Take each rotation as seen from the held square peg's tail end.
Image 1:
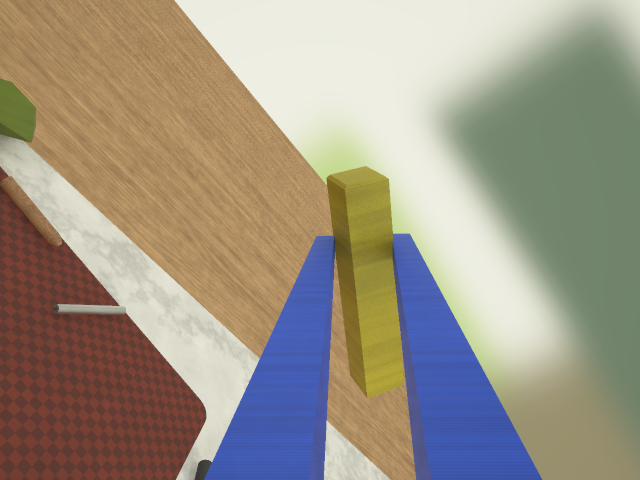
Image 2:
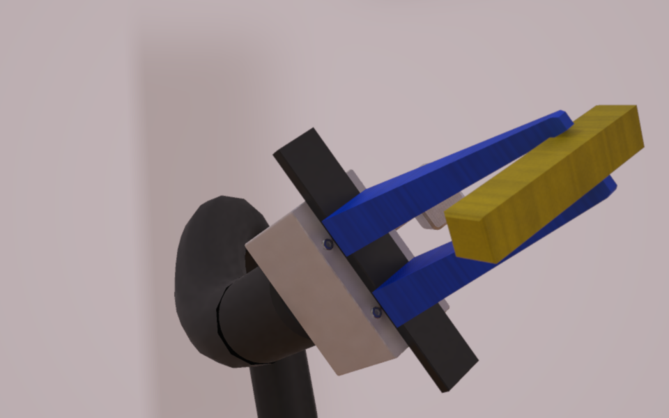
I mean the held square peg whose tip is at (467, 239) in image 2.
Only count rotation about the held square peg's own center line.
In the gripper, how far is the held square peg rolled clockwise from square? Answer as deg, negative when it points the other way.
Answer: -25
